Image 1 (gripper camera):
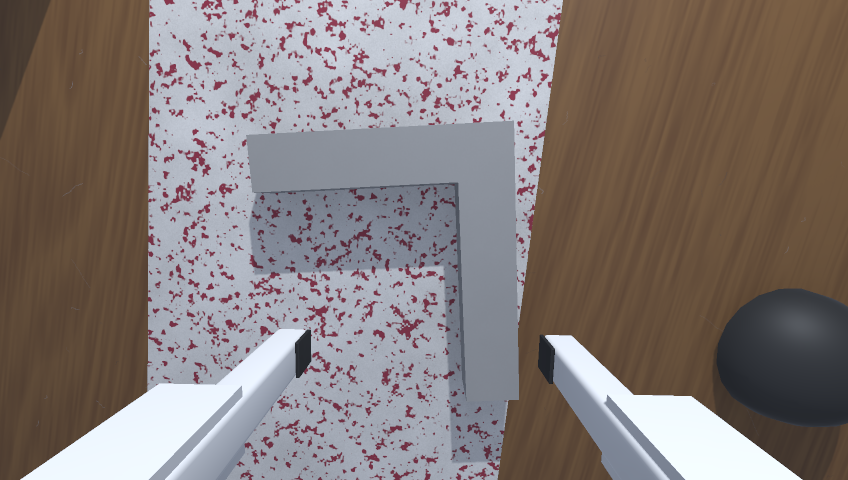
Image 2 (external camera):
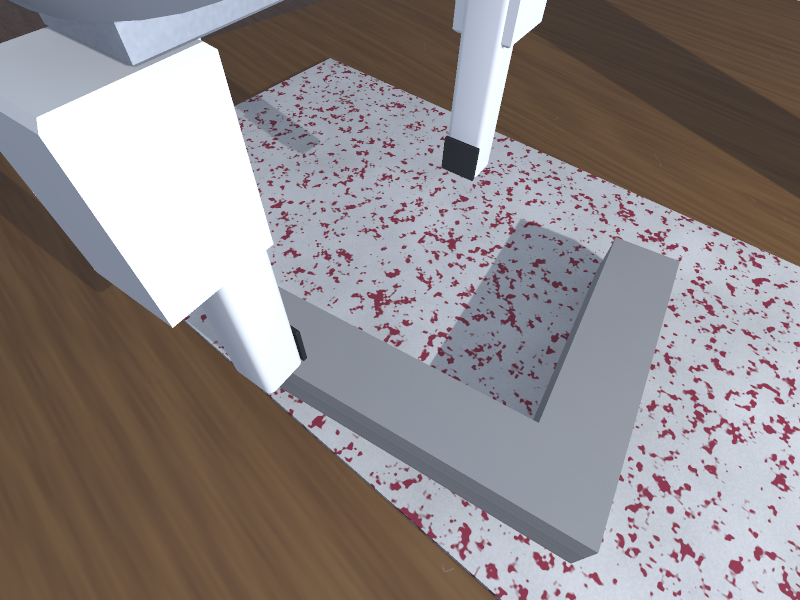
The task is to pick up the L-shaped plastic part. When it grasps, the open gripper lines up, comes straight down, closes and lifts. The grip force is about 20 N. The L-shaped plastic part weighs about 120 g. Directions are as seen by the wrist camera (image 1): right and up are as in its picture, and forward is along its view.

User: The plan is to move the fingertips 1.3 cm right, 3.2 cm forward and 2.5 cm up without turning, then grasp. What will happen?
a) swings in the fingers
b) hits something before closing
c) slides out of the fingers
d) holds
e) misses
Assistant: d
